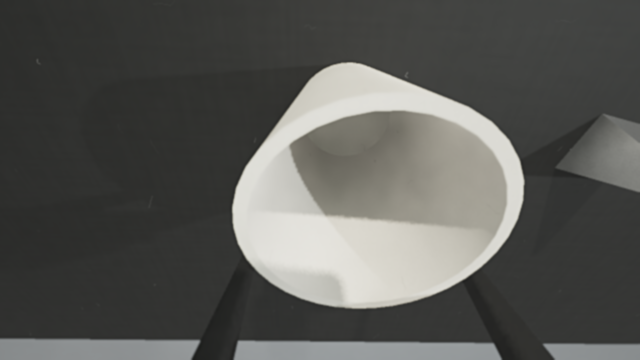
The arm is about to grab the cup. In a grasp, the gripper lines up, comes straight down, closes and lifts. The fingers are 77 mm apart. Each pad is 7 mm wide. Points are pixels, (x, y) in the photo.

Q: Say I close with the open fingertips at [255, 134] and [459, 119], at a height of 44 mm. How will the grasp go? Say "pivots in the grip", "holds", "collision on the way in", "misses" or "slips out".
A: holds
